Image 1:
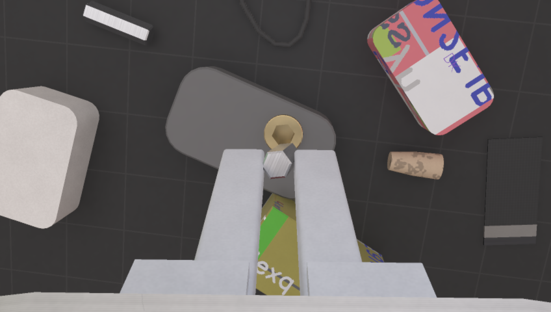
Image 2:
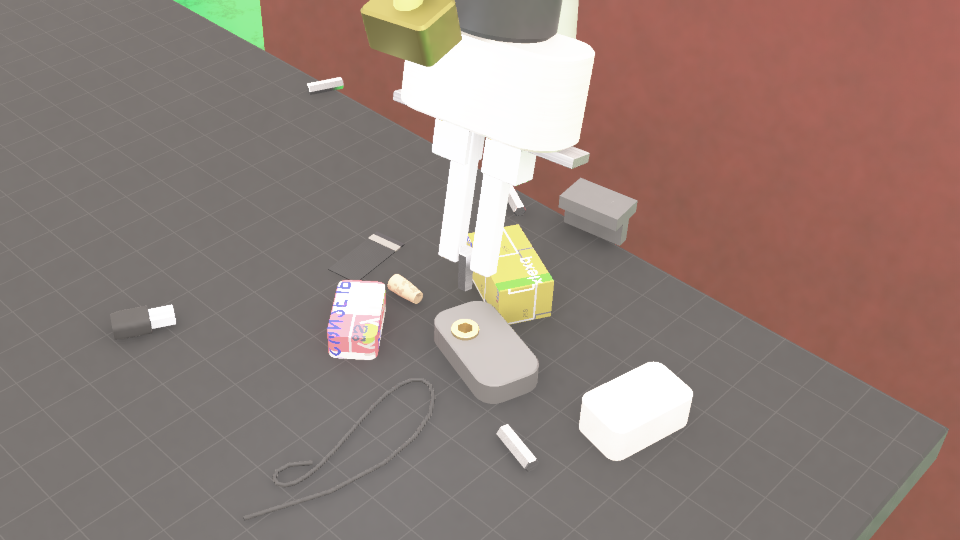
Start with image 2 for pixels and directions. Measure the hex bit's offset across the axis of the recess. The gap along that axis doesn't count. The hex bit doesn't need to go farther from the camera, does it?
No, it doesn't.
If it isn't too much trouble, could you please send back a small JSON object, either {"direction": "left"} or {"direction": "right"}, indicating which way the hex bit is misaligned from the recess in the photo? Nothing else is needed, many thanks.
{"direction": "left"}
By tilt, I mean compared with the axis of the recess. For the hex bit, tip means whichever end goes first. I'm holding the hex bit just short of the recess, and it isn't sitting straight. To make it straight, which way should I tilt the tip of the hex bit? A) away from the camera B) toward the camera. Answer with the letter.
B
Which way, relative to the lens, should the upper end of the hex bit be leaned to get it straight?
Away from the lens
